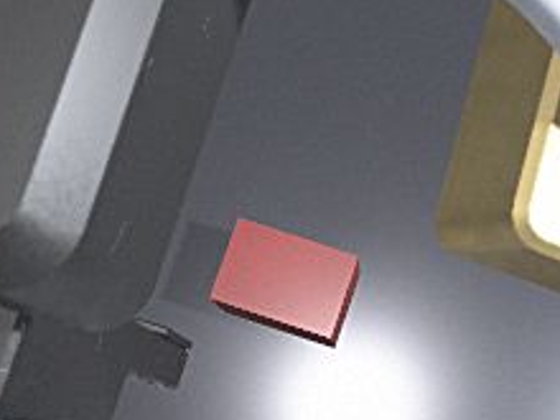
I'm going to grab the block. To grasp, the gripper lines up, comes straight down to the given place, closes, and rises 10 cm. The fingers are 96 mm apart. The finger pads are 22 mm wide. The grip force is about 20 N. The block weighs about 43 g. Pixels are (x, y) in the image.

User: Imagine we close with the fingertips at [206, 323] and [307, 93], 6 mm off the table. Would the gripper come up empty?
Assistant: Yes
